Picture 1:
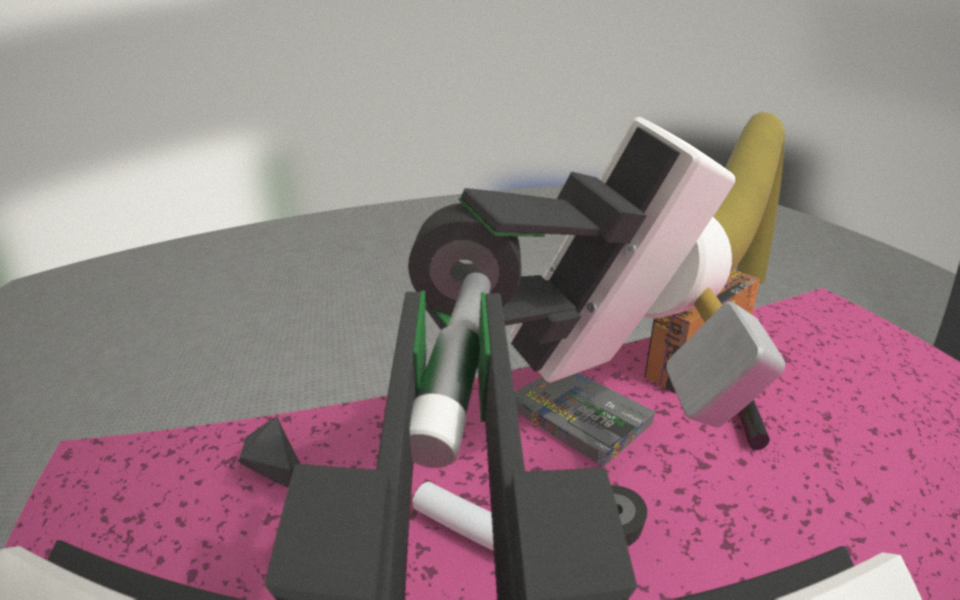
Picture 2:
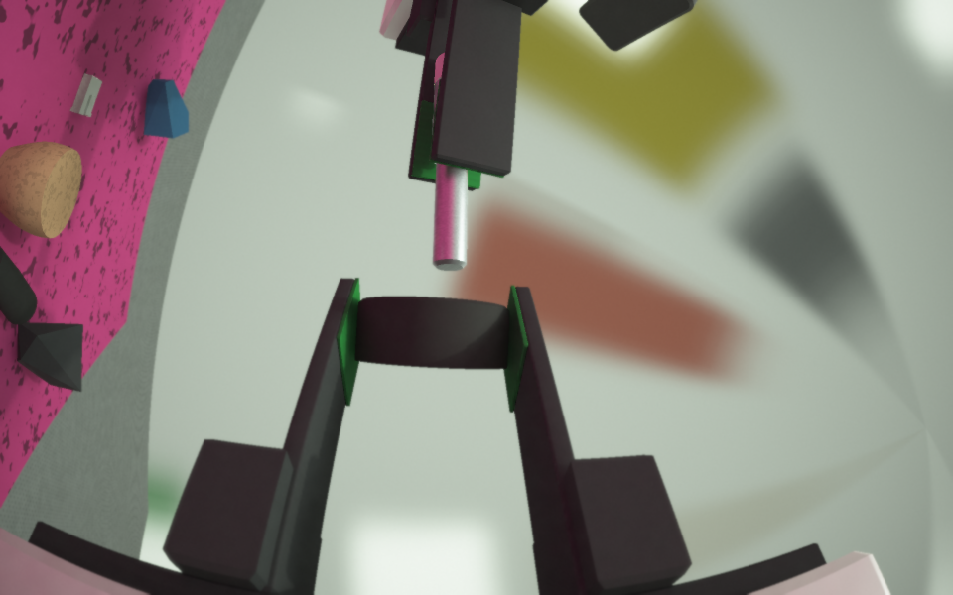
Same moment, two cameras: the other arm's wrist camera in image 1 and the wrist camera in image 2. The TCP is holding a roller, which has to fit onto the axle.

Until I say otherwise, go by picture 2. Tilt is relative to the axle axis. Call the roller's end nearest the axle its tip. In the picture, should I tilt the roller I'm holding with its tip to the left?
Yes

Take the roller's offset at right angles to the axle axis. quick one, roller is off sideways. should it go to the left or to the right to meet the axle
to the right

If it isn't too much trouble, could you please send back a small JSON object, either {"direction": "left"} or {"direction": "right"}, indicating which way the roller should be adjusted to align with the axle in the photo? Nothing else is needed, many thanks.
{"direction": "right"}

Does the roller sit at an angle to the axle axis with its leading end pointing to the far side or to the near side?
near side

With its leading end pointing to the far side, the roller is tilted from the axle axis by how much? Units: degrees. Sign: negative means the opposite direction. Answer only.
-5

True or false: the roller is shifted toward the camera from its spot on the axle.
False
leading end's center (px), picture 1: [464, 272]
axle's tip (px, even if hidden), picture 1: [477, 283]
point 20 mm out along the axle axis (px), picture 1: [486, 254]
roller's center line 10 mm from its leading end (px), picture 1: [466, 258]
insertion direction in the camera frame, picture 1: [-0.15, 0.53, -0.83]
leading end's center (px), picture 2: [434, 305]
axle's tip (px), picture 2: [449, 267]
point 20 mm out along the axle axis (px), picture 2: [448, 349]
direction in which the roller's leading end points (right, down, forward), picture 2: [0.05, -0.99, 0.12]
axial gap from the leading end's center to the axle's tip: 9 mm
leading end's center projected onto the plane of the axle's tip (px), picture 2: [435, 272]
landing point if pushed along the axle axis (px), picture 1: [459, 285]

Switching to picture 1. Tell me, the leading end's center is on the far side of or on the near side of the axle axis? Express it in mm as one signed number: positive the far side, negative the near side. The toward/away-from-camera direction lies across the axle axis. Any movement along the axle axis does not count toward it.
3

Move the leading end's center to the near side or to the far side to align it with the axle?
near side
